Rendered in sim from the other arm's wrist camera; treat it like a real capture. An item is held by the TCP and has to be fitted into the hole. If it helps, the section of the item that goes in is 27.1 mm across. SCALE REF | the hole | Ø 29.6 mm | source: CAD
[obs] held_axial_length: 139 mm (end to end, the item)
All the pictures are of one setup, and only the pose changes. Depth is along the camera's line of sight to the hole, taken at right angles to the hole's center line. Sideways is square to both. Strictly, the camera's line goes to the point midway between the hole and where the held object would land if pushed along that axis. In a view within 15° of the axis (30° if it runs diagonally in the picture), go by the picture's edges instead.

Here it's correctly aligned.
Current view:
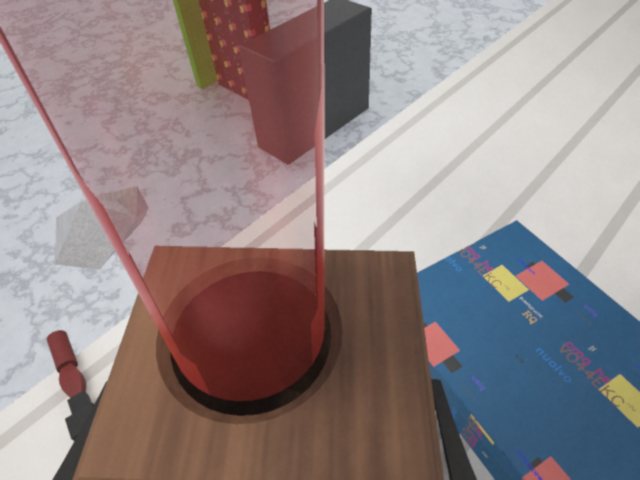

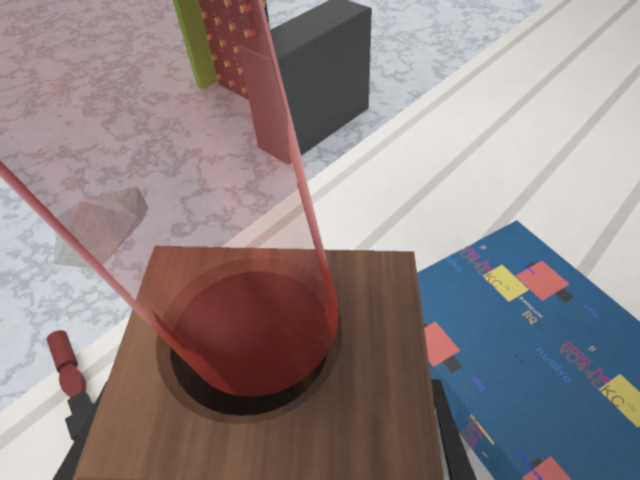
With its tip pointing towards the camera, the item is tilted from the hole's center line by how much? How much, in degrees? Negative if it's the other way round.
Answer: -1
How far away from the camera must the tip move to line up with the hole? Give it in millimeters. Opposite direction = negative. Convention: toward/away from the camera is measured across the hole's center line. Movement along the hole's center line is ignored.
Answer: 1.1
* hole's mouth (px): (250, 329)

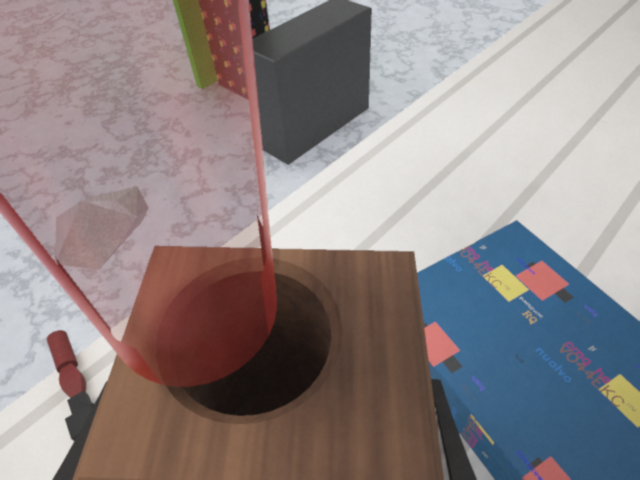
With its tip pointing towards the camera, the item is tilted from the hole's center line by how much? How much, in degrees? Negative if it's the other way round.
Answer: -5
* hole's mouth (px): (250, 329)

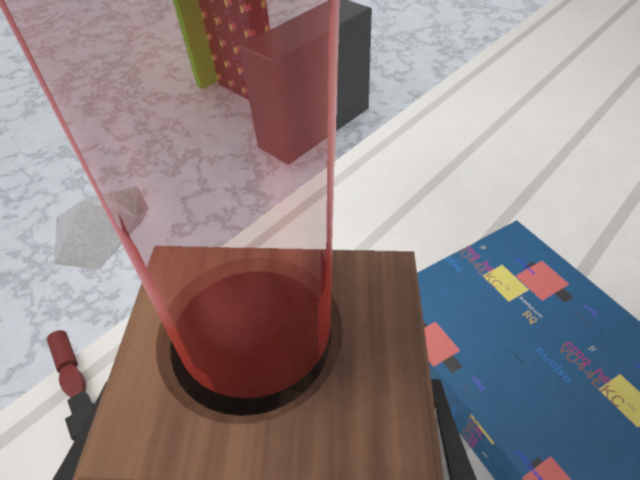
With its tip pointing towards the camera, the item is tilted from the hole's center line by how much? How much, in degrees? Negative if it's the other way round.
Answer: 0
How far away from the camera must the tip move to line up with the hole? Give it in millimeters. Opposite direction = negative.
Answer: 0.4
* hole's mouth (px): (250, 329)

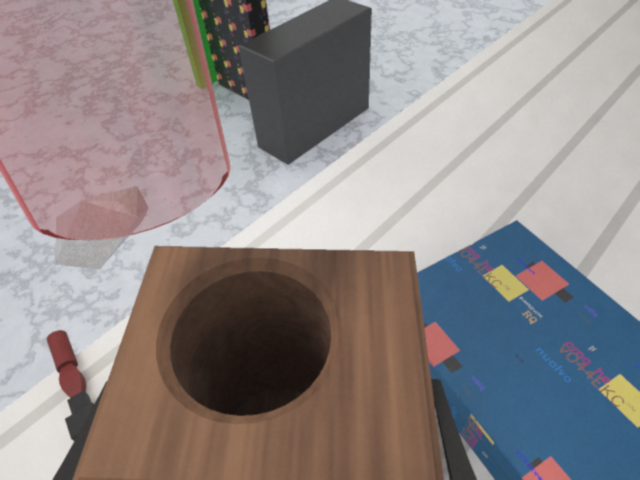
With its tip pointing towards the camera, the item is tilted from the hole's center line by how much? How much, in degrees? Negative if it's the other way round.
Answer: 14
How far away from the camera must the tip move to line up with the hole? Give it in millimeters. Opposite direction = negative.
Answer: -10.1
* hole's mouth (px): (250, 329)

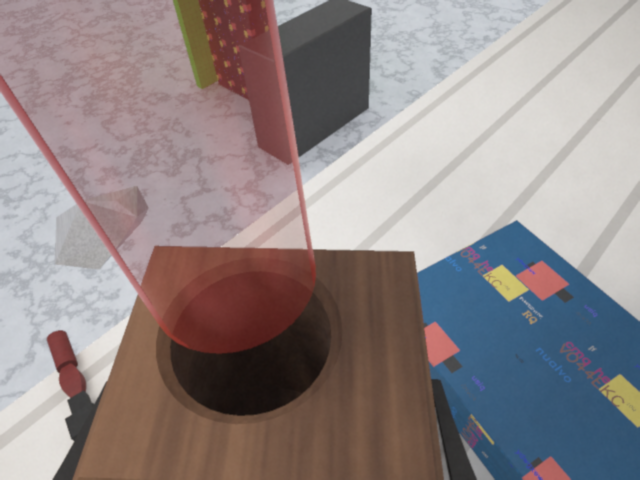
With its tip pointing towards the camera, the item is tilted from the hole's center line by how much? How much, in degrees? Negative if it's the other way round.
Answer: 2
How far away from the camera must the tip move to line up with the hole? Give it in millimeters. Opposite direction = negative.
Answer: -2.7
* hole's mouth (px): (250, 329)

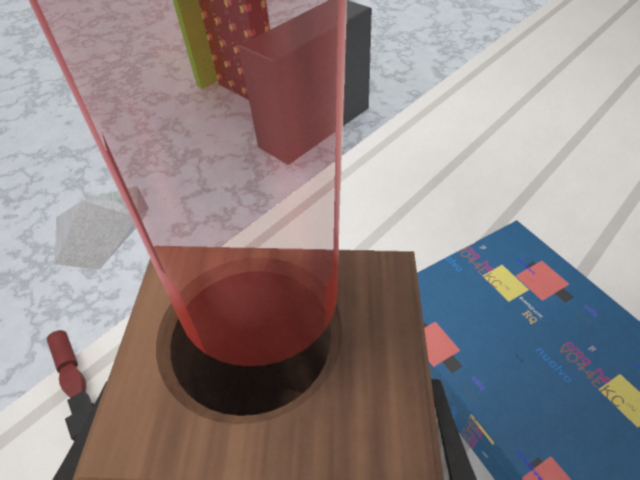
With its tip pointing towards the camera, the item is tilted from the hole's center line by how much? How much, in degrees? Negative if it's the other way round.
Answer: 0
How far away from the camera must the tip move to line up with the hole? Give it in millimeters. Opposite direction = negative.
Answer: -1.9
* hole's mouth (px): (250, 329)

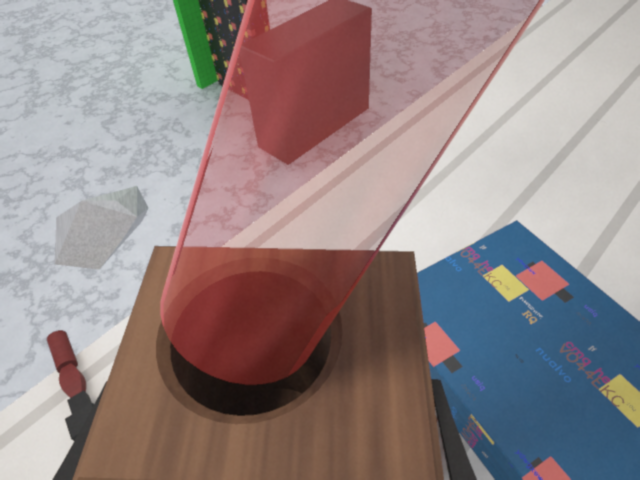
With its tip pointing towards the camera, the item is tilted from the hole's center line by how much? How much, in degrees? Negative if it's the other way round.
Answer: 2
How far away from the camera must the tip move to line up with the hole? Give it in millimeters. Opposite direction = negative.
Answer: 0.1
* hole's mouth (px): (250, 329)
